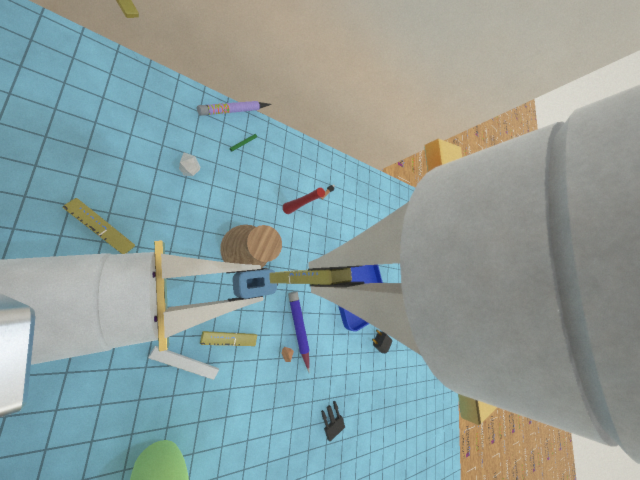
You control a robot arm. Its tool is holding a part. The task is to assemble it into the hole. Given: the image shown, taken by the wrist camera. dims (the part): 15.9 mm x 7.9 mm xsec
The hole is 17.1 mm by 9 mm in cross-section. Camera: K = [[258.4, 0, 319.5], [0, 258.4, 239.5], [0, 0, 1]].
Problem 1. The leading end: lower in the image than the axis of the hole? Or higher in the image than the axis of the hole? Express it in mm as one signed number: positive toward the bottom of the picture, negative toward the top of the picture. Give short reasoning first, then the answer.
Leading end at (278, 277), hole at (255, 282)
Gap along the axis ≈ 51.5 mm
Pushed straight in, it lands at (254, 277)
Its miss has a component of 5.6 px toward the top of the picture
Scale that way ≈ 1.1 px/mm
Offset = 5.6 / 1.1 = 5.1 mm
Answer: -5.1
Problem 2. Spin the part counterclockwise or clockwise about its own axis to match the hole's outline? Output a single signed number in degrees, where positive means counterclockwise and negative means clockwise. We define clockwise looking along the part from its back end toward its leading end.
0
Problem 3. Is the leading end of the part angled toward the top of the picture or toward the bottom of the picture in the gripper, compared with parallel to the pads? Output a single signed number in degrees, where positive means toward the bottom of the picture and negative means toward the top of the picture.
0
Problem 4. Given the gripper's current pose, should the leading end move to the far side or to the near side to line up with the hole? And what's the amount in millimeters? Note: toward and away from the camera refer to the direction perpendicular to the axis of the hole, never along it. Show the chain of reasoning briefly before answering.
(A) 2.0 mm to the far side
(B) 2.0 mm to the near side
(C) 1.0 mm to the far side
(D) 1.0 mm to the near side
Leading end at (278, 277), hole at (255, 282)
Gap along the axis ≈ 51.5 mm
Pushed straight in, it lands at (254, 277)
Its miss has a component of 2.1 px to the near side
Scale that way ≈ 1.05 px/mm
Offset = 2.1 / 1.05 = 2.0 mm
Answer: A
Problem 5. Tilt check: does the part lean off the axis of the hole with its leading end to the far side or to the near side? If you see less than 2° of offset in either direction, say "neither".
neither
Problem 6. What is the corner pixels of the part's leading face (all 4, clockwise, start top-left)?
(269, 274), (286, 272), (287, 279), (270, 282)
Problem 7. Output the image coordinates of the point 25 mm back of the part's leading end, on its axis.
(295, 276)
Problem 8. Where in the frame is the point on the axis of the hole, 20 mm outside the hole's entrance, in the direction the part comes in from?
(264, 283)
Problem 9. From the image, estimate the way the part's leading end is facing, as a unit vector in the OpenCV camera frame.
[-0.58, 0.13, 0.80]
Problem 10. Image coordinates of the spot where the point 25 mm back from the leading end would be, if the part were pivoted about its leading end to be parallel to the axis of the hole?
(294, 276)
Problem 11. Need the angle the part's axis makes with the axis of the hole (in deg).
1°
